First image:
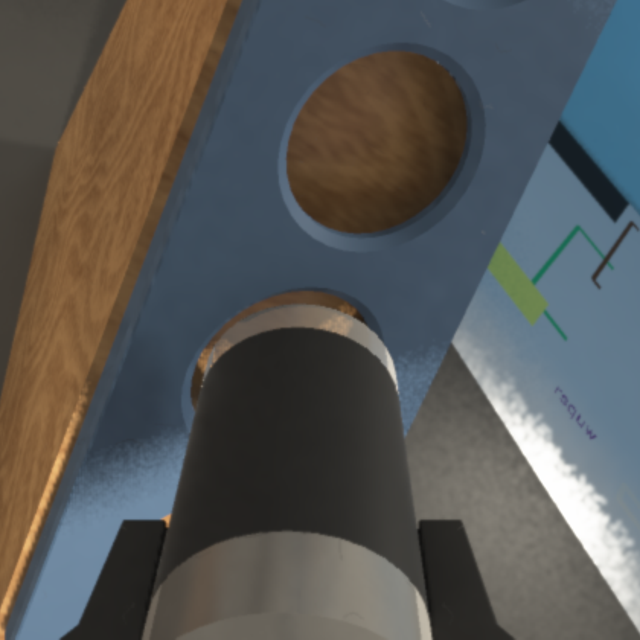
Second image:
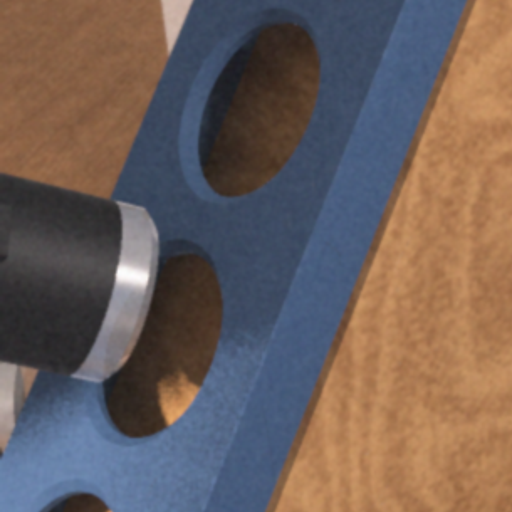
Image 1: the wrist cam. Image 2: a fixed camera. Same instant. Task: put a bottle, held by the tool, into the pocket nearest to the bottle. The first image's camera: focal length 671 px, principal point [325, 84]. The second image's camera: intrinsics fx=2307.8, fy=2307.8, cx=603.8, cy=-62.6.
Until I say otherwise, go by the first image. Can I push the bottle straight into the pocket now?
Not yet. Swing the bottle's back end 19° right and 7° away from the camera, pivoting on its leading end. Shift the bottle 2.3 mm left and 6.3 mm away from the camera. Then push it straight in.
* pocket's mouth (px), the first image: [288, 378]
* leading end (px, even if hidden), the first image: [300, 376]
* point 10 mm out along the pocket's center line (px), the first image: [304, 419]
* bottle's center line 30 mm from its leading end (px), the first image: [292, 541]
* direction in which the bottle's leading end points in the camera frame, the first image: [0.00, -0.32, 0.95]
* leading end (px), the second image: [128, 296]
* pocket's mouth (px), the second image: [151, 341]
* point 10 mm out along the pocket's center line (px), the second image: [109, 326]
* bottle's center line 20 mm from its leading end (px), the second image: [25, 272]
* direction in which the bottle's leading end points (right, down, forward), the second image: [0.86, 0.28, 0.42]
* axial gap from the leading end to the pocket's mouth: 7.0 mm
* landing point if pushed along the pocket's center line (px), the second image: [157, 306]
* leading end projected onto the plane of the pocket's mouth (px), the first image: [289, 349]
